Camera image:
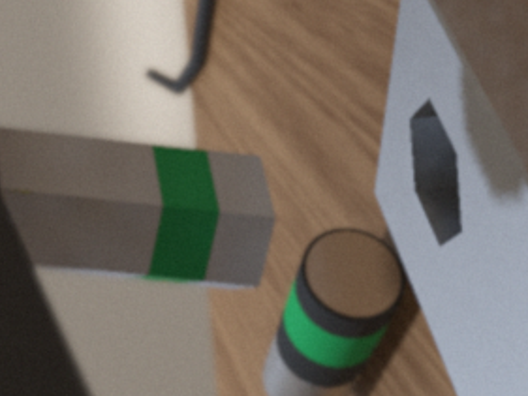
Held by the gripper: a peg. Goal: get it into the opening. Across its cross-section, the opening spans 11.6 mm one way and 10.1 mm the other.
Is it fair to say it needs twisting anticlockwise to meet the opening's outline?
Yes

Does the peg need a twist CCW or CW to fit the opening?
It needs a 7° twist CCW.

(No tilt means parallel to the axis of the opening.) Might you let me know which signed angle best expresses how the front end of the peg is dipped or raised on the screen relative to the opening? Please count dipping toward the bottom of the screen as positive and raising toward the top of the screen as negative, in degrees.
+10°

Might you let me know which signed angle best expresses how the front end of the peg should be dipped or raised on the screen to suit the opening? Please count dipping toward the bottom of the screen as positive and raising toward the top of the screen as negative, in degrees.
-10°

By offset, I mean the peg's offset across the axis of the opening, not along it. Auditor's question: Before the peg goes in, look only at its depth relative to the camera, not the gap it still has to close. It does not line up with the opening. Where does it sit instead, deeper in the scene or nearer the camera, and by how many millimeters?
Nearer the camera, 2.3 mm

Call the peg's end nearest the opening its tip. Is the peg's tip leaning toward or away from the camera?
It's leaning away from the camera.

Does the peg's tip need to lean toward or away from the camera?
It needs to lean toward the camera.

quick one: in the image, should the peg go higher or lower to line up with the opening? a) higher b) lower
a

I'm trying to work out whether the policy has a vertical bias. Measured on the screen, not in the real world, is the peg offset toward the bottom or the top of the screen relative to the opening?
Bottom
